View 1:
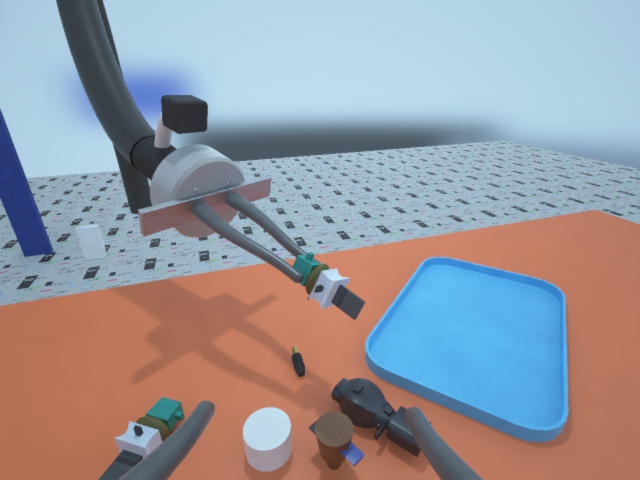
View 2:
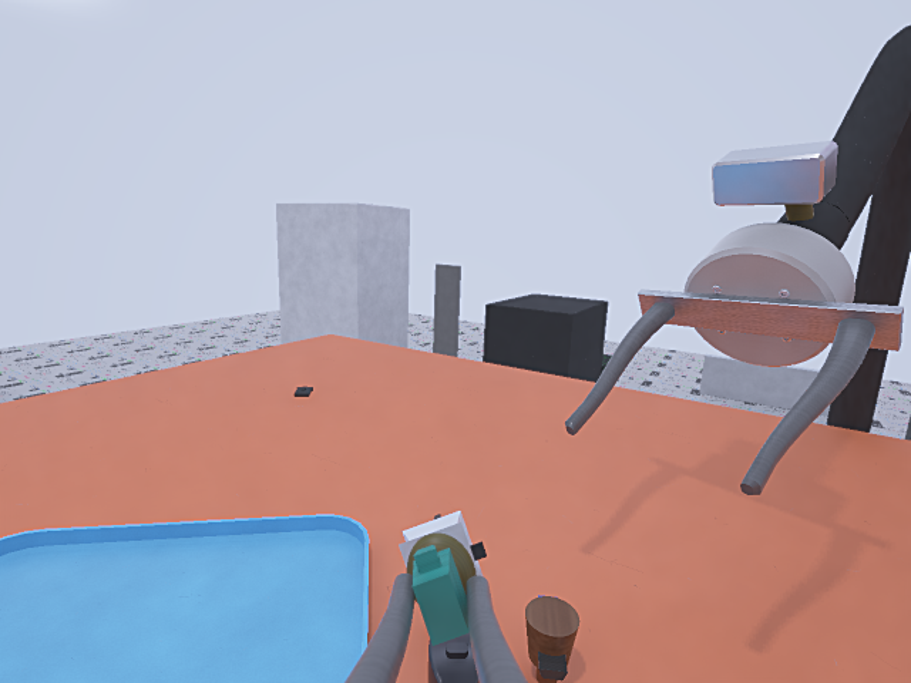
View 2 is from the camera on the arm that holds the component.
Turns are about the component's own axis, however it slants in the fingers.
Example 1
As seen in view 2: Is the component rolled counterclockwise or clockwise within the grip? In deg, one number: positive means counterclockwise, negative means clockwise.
21
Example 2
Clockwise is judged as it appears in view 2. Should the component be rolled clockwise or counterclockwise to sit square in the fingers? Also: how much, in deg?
Clockwise, 21°
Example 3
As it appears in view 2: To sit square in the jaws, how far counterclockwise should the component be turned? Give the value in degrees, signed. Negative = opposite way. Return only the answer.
-21
